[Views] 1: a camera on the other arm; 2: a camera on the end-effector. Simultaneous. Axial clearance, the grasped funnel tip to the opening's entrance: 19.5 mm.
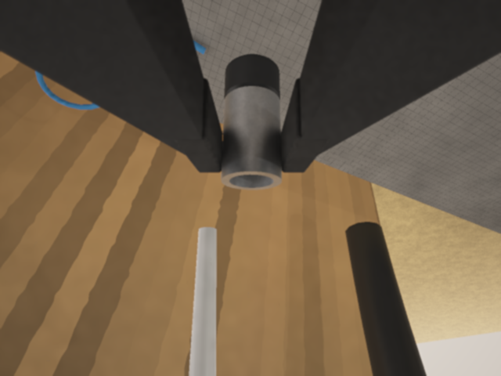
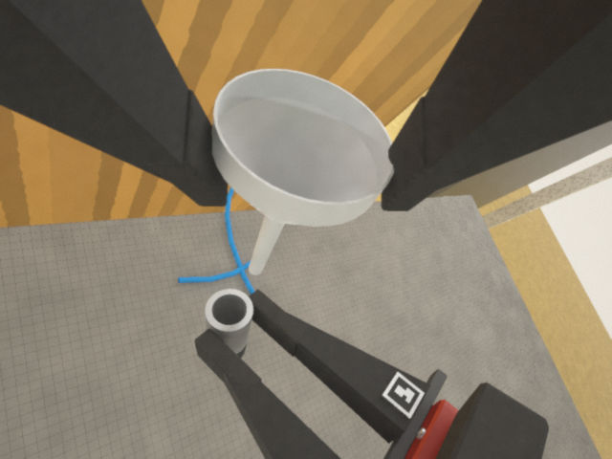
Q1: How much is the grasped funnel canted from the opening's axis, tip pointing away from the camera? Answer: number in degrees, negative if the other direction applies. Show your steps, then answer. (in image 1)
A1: If it were straight, the grasped funnel would be seen about 83° from end-on
It's seen about 74° from end-on
Its rear end leans 83 - 74 = 9° towards the camera, so its tip points away from the camera
Answer: 9
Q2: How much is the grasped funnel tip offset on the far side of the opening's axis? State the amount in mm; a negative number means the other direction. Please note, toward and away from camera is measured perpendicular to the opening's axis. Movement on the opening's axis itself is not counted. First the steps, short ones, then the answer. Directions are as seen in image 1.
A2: Image 1: tip at (207, 229), opening at (251, 181)
Image 2: tip at (255, 269), opening at (229, 309)
Let g be the gap along the axis, d the offset away from image 1's camera, and s the offset to the right in image 1
s ≈ -16.9 mm
In image 1 it looks 19.0 mm out along the axis: 0.95 g + 0.3 d + 0.02 s = 19.0
In image 2 it looks 11.1 mm across the axis (right is positive): -0.65 d - 0.76 s = 11.1
Solving: g = 19.5 mm, d = 2.7 mm
Answer: 2.7
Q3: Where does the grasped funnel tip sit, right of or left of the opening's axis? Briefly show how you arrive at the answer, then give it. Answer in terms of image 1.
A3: Tip at (207, 229), opening at (251, 181)
Gap along the axis ≈ 19.5 mm
Pushed straight in, it lands at (209, 182)
Its miss has a component of 41.5 px left
Scale that way ≈ 2.45 px/mm
Offset = 41.5 / 2.45 = 16.9 mm
Answer: left
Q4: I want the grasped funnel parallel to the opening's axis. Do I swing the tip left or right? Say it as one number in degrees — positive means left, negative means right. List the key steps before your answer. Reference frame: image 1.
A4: Tip at (207, 229)
30 mm back along its center line: (204, 312)
If it were straight, that would be at (203, 311)
The difference has a component of 2.0 px right
At about 2.82 px/mm, that's 2.0 / 2.82 = 0.7 mm
Its rear end leans asin(0.7 / 30) = 1° that way, so its tip points left
Answer: -1
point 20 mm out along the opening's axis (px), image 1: (251, 230)
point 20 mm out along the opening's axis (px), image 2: (231, 289)
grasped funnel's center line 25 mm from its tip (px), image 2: (264, 244)
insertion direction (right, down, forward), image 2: [-0.22, 0.62, 0.75]
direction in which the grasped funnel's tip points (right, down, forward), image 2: [-0.30, 0.51, 0.81]
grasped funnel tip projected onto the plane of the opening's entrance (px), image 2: (251, 288)
